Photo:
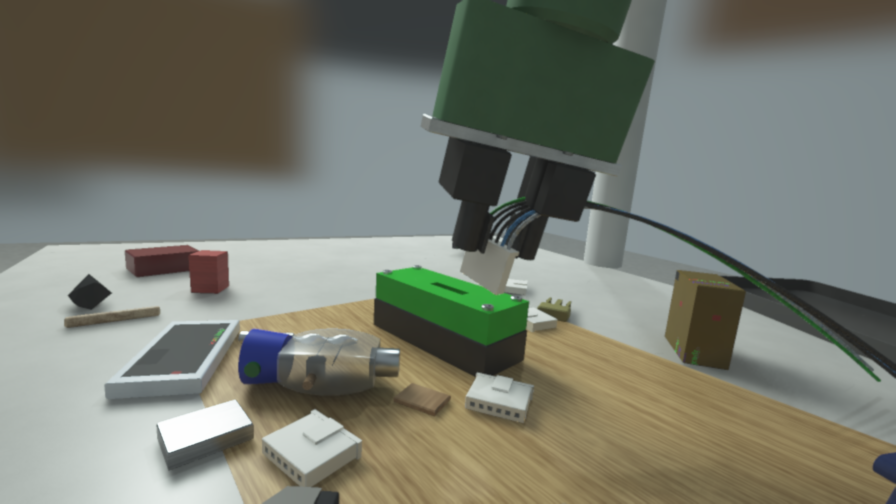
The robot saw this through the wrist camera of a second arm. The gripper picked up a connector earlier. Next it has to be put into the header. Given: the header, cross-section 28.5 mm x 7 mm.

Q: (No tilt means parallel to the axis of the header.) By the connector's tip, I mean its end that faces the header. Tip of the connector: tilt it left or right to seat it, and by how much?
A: Right by 10°

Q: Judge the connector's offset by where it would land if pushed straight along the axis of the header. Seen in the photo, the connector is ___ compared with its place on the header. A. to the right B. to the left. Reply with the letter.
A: A

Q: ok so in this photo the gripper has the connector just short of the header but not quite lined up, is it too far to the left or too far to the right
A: too far to the right

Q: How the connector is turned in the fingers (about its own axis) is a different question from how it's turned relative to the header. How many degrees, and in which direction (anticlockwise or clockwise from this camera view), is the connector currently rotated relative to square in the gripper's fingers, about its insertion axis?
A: 28°, anticlockwise

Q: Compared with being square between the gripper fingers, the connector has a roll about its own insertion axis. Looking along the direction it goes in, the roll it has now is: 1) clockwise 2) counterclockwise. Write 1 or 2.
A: 2

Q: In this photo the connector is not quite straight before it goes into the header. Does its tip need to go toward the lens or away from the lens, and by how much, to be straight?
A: Toward the lens, 8°

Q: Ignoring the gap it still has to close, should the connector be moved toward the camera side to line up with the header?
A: No

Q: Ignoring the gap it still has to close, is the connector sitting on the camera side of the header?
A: Yes
